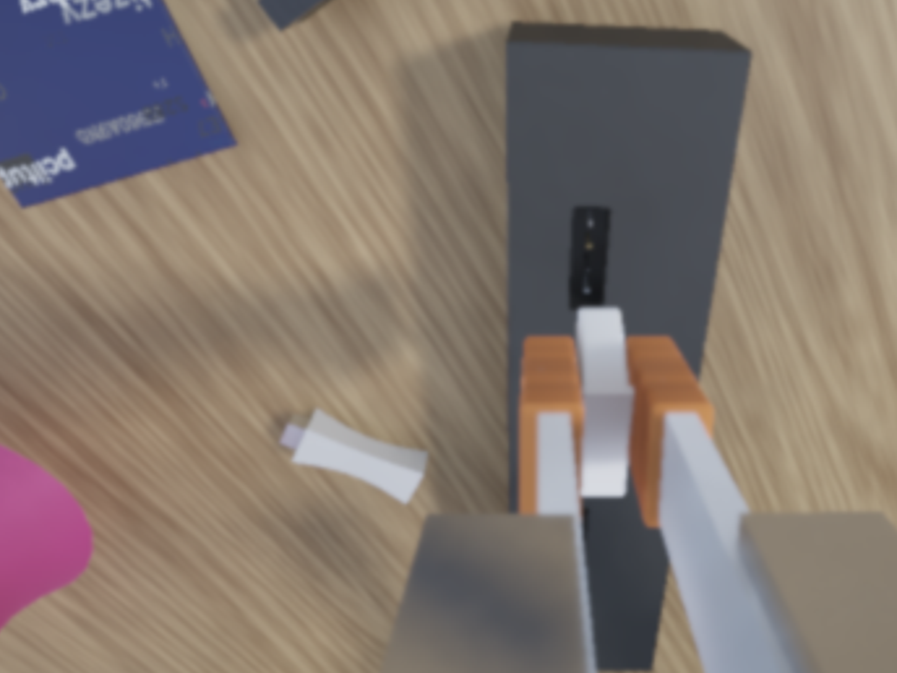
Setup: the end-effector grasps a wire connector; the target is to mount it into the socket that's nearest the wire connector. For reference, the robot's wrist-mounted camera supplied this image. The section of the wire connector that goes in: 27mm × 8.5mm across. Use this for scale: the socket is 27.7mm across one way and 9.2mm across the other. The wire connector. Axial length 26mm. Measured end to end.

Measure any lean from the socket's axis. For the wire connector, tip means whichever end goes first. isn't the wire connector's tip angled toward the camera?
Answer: yes
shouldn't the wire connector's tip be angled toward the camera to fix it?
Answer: no
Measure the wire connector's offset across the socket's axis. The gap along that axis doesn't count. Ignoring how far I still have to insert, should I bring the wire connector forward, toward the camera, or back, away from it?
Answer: I should bring it forward.
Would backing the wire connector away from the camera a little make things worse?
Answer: Yes
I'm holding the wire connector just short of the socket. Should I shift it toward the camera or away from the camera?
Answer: I should shift it toward the camera.
